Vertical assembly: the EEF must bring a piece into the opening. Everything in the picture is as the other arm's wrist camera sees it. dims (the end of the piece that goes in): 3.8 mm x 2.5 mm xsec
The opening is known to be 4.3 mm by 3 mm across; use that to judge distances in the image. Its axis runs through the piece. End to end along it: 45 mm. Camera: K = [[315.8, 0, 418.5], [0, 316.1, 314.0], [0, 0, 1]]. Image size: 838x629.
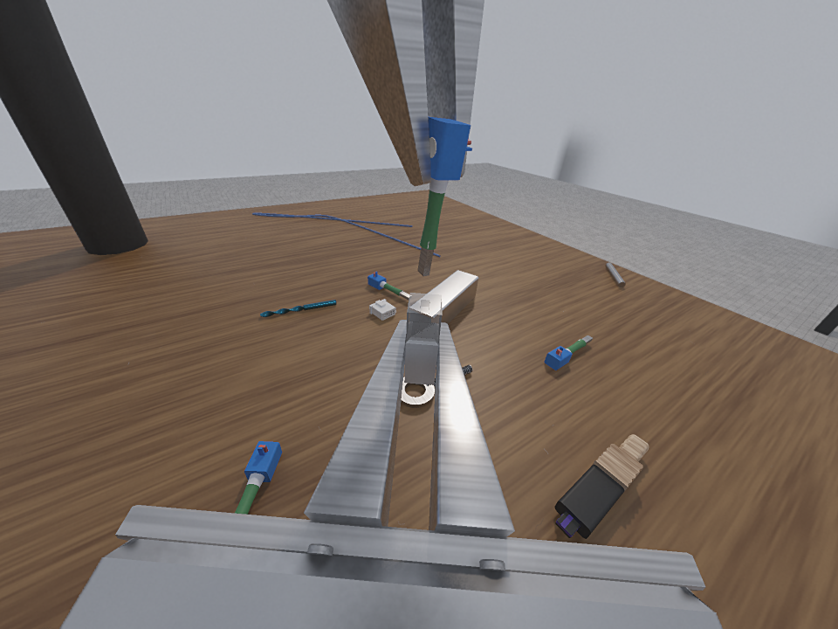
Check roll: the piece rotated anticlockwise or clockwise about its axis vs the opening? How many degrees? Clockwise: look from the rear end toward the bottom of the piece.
Can't tell exactly from this view: somewhere between 16.0° anticlockwise and 55.0° anticlockwise. I'd look again from closer, or from another side.
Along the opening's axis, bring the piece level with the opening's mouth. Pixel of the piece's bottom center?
(422,292)
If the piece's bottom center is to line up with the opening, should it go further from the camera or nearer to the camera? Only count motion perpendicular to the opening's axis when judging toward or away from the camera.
Nearer
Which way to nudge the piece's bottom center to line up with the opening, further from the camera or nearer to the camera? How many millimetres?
Nearer, 7 mm
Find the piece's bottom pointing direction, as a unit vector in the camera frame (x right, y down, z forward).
[-0.14, 0.79, 0.59]
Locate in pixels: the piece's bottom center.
(423,273)
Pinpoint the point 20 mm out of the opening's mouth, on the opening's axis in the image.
(429,246)
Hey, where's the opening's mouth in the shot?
(425,303)
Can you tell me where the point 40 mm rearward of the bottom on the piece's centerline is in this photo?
(445,141)
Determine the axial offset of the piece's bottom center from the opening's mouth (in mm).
7 mm
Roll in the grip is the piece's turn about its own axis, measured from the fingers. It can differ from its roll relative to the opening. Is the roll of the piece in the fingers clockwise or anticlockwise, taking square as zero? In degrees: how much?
Hard to tell from this view: probably between 15.0° clockwise and 24.0° anticlockwise. I'd look again from closer, or from another side.
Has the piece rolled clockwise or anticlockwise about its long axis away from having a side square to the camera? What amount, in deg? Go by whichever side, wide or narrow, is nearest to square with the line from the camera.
Hard to tell from this view: probably between 16.0° anticlockwise and 55.0° anticlockwise. I'd look again from closer, or from another side.
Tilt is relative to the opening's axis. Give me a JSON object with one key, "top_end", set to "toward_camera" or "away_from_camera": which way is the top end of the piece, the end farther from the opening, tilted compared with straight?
{"top_end": "toward_camera"}
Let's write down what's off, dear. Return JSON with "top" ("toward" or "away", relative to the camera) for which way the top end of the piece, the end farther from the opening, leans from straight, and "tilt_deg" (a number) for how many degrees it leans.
{"top": "toward", "tilt_deg": 2.0}
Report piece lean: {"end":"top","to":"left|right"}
{"end":"top","to":"right"}
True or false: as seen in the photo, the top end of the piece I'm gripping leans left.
False
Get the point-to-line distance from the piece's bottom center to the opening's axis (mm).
7 mm
